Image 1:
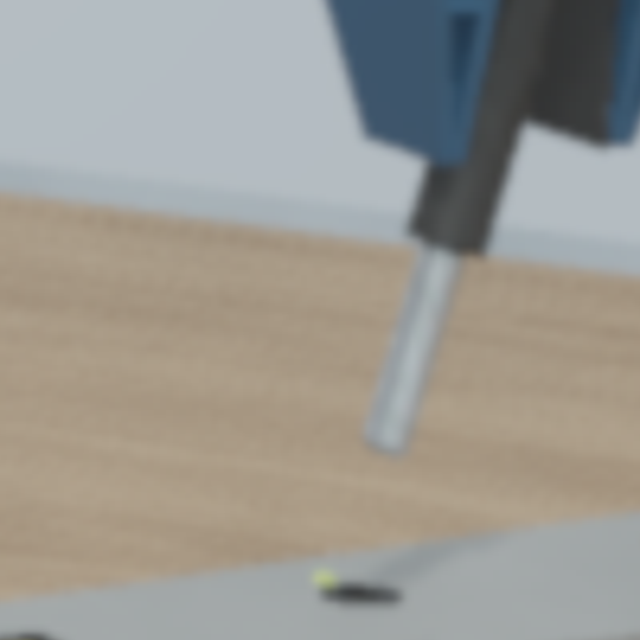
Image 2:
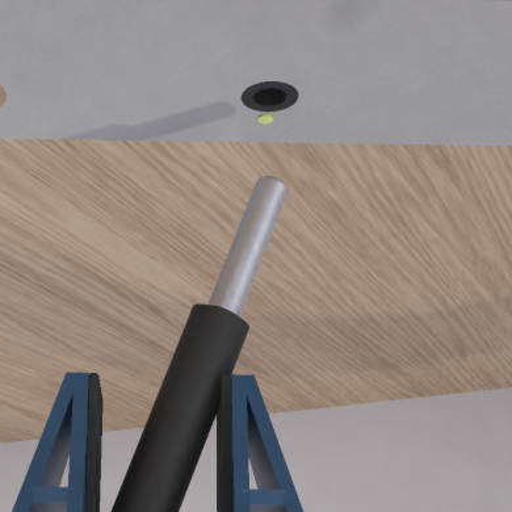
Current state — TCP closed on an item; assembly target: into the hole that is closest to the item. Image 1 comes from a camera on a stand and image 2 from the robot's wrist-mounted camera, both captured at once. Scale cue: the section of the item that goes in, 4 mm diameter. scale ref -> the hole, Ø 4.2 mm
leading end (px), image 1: (382, 453)
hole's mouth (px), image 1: (360, 595)
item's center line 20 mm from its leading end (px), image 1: (451, 223)
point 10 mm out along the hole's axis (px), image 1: (365, 478)
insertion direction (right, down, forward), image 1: [-0.03, 0.99, 0.10]
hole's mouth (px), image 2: (269, 96)
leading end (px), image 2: (274, 182)
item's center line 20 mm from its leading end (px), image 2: (214, 333)
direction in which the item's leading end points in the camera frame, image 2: [0.36, -0.91, 0.19]
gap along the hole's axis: 12.6 mm
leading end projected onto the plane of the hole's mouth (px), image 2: (272, 87)
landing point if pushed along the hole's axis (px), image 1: (376, 601)
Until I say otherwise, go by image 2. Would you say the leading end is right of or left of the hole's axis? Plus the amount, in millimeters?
0.3 mm right
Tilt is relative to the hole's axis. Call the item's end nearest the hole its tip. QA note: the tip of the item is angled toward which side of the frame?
Right
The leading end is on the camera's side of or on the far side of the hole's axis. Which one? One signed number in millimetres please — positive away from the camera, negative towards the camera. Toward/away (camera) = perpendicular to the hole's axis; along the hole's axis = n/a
-2.2
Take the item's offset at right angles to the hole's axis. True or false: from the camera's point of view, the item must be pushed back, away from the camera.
True
